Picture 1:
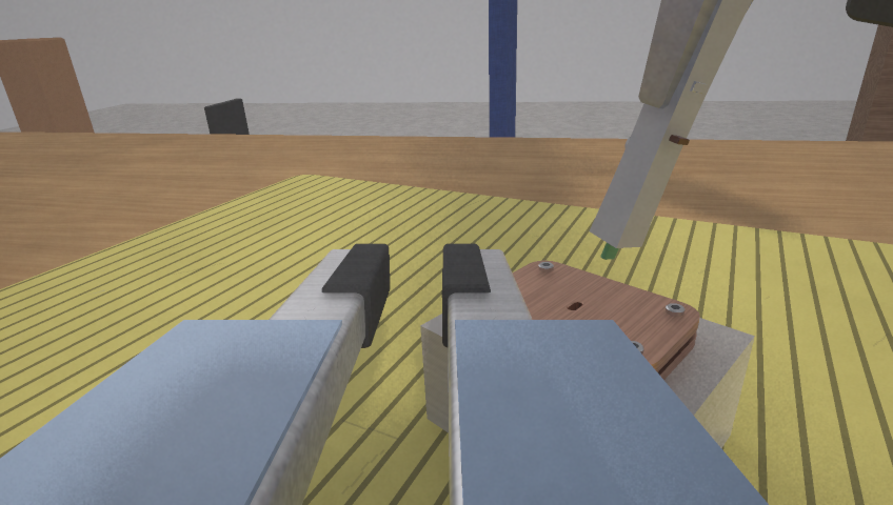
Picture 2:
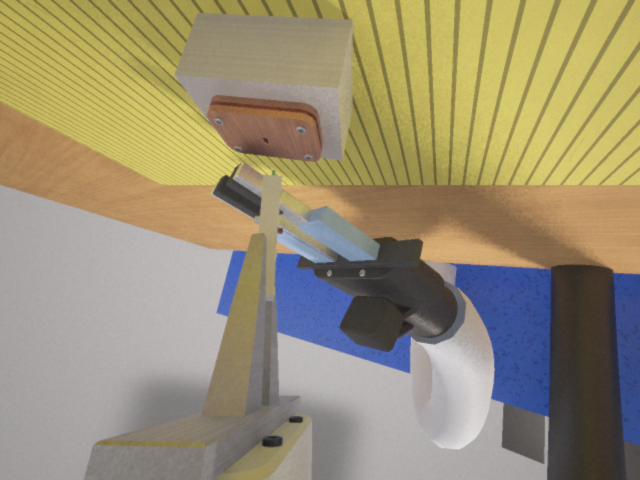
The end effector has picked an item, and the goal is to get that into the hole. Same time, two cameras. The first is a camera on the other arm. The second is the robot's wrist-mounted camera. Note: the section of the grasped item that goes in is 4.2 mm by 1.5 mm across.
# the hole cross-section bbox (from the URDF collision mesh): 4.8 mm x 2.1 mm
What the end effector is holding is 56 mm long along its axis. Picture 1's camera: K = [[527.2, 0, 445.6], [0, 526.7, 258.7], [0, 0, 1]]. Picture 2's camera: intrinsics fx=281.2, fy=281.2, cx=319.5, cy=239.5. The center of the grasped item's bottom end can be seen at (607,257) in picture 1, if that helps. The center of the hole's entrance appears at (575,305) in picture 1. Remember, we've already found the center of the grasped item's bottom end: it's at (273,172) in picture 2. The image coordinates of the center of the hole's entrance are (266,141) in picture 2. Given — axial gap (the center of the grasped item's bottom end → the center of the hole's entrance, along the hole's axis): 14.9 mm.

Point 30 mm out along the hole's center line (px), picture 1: (584,186)
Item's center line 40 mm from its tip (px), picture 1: (685,72)
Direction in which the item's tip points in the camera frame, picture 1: [-0.24, 0.87, 0.42]
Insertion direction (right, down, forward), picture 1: [0.04, 0.91, 0.42]
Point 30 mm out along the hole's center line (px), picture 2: (249,202)
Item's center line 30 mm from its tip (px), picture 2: (268,233)
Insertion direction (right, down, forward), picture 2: [0.19, -0.96, 0.22]
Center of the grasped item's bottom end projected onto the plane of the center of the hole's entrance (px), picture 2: (281,143)
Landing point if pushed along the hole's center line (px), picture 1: (601,315)
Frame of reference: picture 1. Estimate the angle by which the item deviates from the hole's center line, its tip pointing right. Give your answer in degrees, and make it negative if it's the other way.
-15.8
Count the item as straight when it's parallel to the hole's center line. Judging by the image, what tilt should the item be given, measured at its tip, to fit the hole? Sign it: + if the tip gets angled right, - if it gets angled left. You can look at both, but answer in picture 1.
15.8°
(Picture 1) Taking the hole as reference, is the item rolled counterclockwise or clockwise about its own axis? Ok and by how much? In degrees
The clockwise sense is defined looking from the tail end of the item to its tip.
Clockwise, 13.2 deg
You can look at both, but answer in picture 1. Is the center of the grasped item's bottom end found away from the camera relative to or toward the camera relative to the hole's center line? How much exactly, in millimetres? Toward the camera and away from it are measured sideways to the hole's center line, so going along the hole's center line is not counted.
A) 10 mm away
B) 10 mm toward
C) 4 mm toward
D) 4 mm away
C
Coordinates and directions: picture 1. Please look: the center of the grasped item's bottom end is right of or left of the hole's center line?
Right
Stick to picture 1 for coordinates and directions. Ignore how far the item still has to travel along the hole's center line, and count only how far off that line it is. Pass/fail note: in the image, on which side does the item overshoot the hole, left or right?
Right
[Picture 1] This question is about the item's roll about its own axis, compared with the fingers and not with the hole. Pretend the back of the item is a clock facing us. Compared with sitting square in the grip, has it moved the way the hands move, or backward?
It has moved the way the hands move, 13.2°.
